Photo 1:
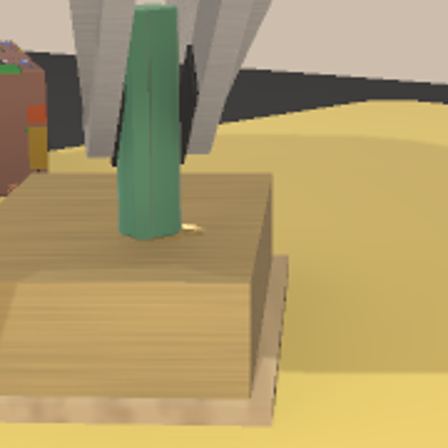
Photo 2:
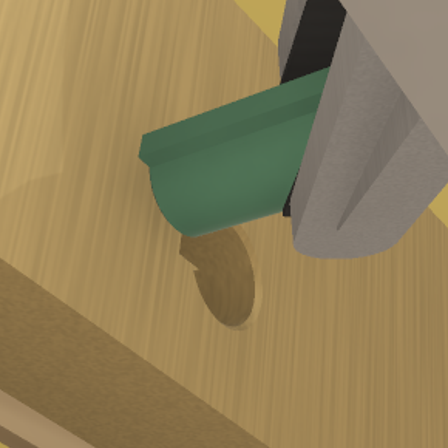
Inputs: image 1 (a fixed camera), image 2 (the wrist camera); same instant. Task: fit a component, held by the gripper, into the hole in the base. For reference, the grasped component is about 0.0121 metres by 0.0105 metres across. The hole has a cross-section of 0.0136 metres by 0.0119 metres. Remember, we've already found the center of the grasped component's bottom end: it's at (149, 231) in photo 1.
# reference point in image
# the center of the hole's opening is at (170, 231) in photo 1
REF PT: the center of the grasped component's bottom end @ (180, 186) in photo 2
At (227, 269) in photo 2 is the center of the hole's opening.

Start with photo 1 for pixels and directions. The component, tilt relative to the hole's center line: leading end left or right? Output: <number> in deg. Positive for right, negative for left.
0
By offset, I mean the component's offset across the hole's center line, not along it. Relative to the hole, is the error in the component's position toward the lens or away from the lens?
Toward the lens
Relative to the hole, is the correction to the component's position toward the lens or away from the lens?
Away from the lens
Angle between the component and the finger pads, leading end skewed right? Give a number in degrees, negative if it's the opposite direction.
0
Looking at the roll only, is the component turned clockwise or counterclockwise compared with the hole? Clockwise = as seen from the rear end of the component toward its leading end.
Clockwise
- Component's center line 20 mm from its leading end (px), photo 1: (147, 111)
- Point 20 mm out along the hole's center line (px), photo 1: (168, 116)
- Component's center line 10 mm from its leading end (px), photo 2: (265, 158)
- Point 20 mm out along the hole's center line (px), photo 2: (402, 223)
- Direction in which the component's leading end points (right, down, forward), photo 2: [-0.76, 0.27, 0.60]
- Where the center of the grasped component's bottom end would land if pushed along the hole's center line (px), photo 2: (159, 192)
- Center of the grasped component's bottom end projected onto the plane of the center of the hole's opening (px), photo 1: (150, 246)
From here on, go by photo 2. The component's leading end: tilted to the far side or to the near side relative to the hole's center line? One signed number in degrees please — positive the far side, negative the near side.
0
